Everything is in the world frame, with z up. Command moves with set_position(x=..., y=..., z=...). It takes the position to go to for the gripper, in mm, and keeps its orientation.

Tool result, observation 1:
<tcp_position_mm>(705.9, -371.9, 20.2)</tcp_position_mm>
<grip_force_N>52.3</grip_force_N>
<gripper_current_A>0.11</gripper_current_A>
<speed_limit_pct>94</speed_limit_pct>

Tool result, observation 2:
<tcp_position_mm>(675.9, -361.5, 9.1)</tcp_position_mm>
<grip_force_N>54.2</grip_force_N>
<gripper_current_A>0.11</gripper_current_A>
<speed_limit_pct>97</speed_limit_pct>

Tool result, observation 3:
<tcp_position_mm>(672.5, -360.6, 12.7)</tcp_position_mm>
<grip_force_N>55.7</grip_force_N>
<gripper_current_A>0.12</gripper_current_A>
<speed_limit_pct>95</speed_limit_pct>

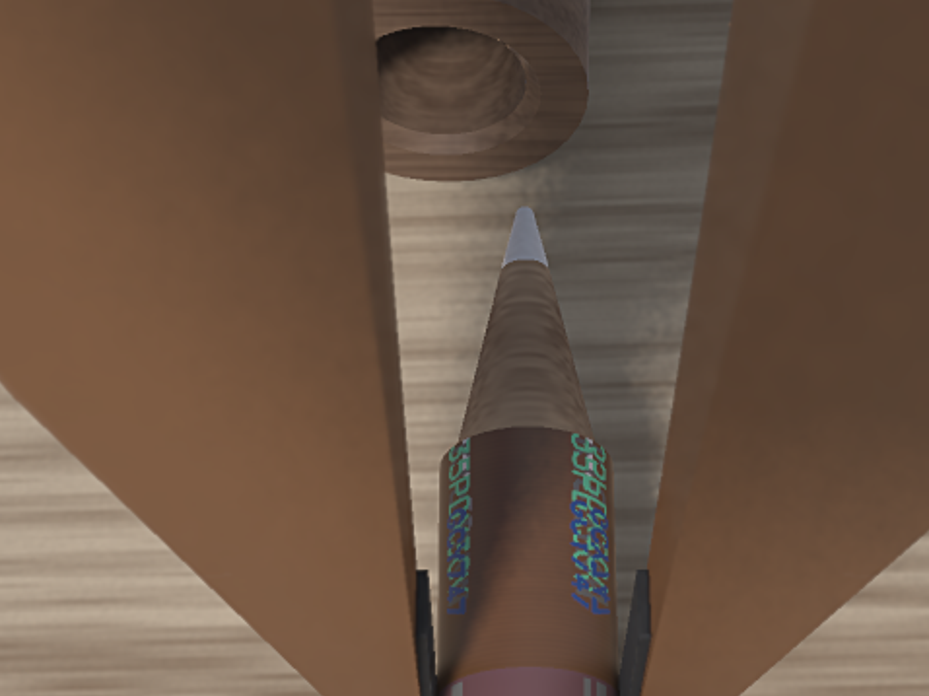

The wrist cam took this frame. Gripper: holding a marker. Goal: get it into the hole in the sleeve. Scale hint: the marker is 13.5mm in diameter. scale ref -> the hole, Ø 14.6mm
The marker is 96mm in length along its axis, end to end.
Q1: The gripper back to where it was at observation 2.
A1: set_position(x=675.9, y=-361.5, z=9.1)
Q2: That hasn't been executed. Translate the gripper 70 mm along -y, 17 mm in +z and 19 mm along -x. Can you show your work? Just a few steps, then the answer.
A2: Now at (672.5, -360.6, 12.7)
Move by (-19.0, -70.0, 17.0)
x: 672.5 - 19.0 = 653.5
y: -360.6 - 70.0 = -430.6
z: 12.7 + 17.0 = 29.7
=> set_position(x=653.5, y=-430.6, z=29.7)
